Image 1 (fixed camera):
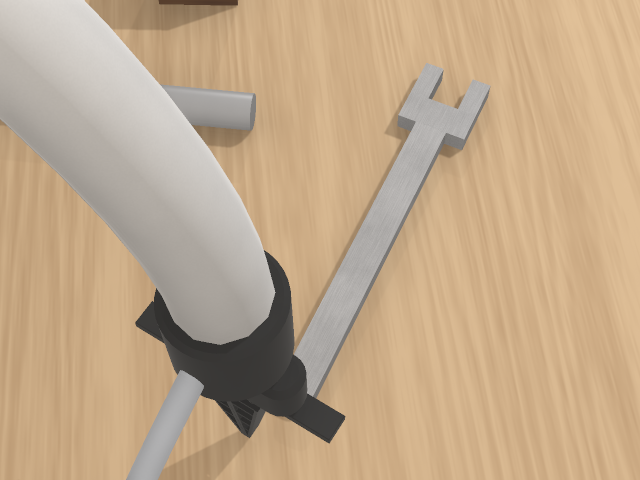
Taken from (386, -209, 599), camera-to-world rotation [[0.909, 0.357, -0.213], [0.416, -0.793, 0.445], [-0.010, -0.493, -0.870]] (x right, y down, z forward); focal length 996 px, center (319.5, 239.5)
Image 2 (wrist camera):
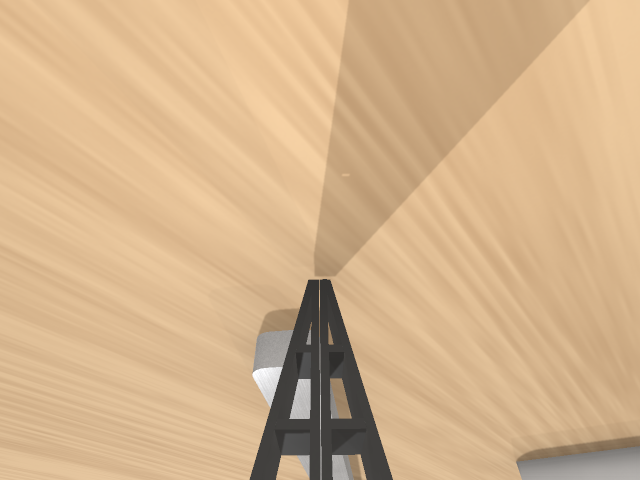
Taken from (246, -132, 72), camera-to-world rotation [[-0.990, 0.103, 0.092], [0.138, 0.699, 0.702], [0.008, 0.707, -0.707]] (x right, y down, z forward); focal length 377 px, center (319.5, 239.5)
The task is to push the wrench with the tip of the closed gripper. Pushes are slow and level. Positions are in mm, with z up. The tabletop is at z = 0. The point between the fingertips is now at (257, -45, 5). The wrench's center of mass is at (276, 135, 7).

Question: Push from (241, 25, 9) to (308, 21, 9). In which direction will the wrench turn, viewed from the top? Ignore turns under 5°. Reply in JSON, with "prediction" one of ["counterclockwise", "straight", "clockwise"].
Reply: {"prediction": "counterclockwise"}
